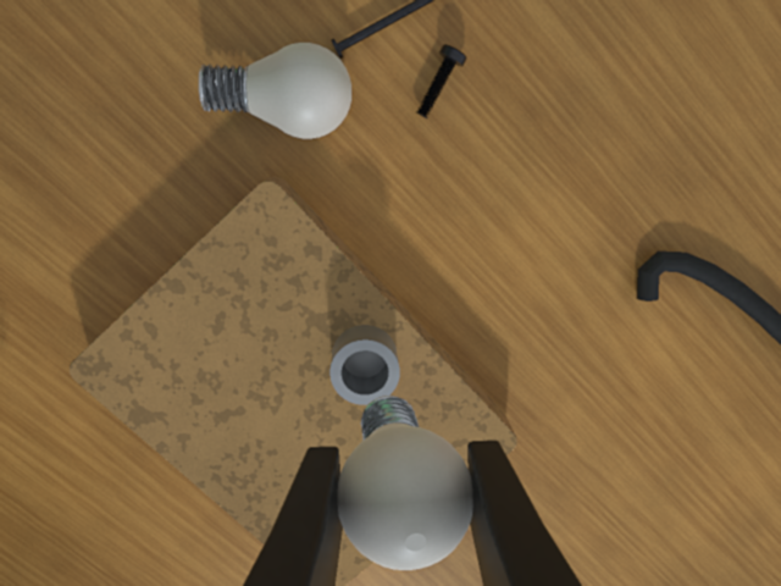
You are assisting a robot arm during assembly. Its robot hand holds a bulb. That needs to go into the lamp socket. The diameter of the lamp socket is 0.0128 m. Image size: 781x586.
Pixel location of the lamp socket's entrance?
[365, 373]
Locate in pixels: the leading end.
[387, 418]
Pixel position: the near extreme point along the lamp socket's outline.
[363, 350]
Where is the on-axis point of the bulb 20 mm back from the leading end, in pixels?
[400, 474]
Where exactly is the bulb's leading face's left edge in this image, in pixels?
[361, 421]
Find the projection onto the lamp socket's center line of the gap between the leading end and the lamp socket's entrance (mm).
34 mm
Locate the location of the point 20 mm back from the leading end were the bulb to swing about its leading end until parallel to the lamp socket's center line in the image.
[392, 468]
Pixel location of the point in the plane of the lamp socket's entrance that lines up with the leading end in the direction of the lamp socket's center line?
[381, 360]
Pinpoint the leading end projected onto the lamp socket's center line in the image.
[366, 434]
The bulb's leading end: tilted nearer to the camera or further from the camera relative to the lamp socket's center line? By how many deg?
Nearer, 3.6°
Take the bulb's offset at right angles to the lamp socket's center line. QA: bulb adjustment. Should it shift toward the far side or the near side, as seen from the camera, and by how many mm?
Far side, 3 mm
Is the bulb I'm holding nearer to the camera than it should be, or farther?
It's nearer than it should be.
